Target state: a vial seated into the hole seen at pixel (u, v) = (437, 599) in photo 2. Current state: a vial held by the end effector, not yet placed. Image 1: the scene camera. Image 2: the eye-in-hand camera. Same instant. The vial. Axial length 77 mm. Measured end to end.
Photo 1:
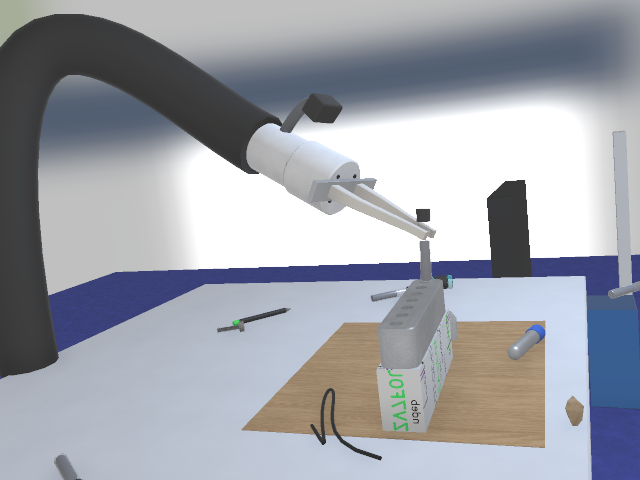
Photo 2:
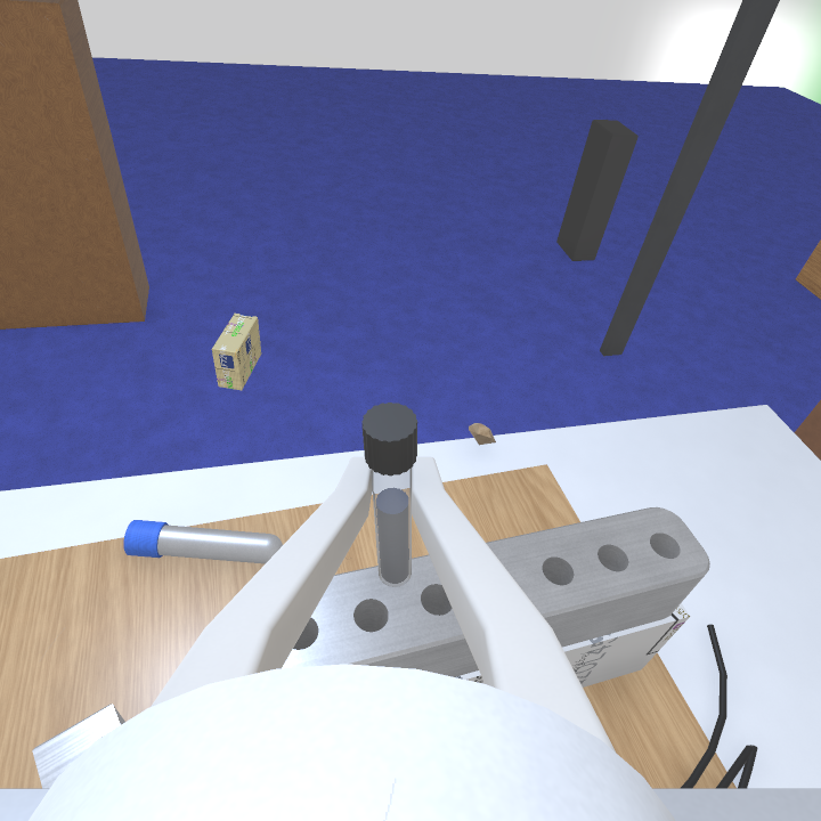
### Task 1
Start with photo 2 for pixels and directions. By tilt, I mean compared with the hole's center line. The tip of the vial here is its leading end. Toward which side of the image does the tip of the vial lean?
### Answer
Right
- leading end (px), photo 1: (426, 281)
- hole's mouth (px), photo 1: (416, 293)
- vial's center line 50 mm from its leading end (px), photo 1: (424, 234)
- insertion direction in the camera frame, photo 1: [0.12, 0.98, 0.16]
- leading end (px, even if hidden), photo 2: (395, 573)
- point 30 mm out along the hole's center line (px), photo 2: (449, 554)
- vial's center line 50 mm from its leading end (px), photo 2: (391, 485)
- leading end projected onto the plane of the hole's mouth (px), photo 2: (393, 587)
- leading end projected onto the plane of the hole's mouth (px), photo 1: (427, 289)
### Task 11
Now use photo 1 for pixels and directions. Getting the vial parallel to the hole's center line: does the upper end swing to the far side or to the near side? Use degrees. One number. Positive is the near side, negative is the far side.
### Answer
5
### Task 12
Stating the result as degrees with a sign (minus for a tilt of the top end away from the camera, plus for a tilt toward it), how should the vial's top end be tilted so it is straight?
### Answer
+5°
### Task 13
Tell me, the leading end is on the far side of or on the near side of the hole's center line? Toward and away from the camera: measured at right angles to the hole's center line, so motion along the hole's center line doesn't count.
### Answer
far side
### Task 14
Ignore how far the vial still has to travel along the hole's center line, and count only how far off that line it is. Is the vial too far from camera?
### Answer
Yes
